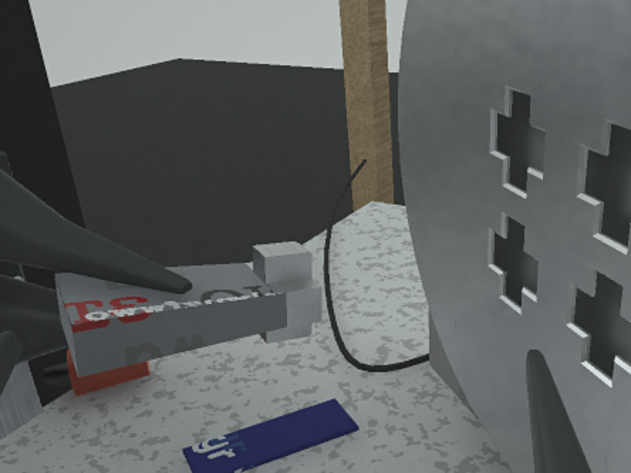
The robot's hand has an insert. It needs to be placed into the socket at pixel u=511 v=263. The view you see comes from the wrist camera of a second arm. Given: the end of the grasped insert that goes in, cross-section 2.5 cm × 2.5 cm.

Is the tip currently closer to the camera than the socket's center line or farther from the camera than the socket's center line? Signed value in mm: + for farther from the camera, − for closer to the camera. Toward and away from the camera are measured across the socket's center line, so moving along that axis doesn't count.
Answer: 17.1
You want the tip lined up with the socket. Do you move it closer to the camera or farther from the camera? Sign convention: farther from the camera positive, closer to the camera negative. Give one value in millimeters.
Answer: -17.1
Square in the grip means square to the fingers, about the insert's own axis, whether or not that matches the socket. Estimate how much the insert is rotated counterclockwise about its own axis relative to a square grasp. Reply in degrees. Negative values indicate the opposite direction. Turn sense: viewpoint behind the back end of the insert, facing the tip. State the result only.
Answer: 2
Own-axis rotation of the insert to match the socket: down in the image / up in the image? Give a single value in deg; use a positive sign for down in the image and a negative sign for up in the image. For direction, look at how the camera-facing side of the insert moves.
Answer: 2
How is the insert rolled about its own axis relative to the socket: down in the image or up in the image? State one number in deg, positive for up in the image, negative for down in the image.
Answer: 2
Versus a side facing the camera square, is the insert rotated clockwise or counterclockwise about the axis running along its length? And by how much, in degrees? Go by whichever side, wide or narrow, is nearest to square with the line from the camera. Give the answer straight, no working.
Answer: clockwise, 23°
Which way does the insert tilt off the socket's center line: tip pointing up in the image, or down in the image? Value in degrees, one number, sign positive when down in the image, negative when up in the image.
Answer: 4
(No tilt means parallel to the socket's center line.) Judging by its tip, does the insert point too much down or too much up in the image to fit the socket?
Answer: down
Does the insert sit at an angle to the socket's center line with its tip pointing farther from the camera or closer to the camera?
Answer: farther
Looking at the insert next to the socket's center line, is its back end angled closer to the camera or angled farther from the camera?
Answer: closer
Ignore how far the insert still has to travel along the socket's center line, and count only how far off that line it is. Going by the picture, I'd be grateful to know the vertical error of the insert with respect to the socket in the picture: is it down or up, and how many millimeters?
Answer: Up, 5.2 mm
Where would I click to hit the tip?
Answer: x=305, y=288
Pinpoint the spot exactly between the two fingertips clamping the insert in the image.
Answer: x=191, y=314
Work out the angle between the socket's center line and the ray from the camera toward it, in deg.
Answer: 62°
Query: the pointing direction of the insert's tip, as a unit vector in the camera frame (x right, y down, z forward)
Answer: [0.87, -0.14, 0.48]
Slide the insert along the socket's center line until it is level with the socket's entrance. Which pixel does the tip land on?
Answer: x=481, y=251
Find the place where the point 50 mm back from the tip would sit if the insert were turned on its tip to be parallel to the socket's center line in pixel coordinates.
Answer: x=117, y=328
